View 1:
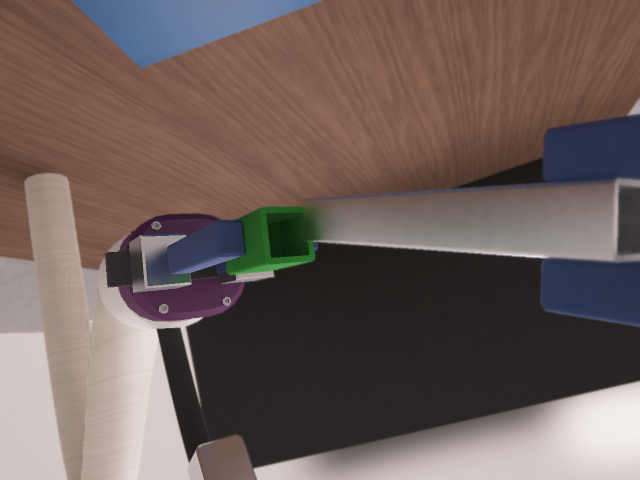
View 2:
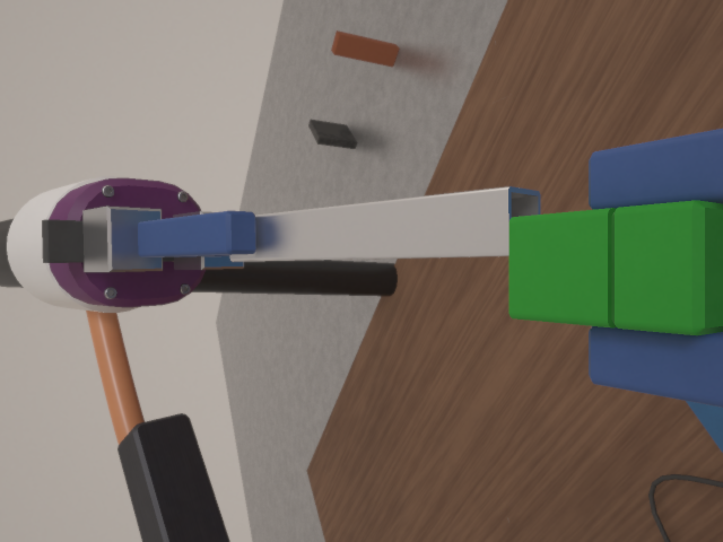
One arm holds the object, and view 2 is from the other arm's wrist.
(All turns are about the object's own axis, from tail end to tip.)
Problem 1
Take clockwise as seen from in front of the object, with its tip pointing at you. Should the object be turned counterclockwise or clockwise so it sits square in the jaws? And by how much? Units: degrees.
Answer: 0.0°
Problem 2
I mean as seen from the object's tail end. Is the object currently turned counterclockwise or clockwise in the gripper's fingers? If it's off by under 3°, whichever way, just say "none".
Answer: none
